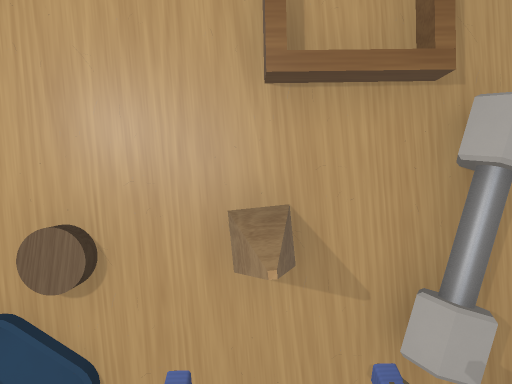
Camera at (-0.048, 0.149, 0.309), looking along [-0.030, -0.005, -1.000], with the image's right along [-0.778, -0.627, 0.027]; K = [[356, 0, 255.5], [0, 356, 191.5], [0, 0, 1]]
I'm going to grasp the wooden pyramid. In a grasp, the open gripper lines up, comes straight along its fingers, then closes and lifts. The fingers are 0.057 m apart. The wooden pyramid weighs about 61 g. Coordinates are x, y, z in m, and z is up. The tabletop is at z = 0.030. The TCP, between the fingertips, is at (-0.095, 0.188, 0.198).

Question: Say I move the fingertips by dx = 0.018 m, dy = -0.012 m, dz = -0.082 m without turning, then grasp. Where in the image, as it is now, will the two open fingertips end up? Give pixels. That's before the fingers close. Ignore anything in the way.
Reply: (203, 260) and (307, 257)

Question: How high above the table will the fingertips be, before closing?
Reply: 0.086 m

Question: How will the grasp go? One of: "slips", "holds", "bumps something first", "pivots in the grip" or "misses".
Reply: holds

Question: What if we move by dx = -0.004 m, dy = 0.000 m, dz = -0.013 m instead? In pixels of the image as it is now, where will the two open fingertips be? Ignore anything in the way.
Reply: (205, 365) and (367, 360)
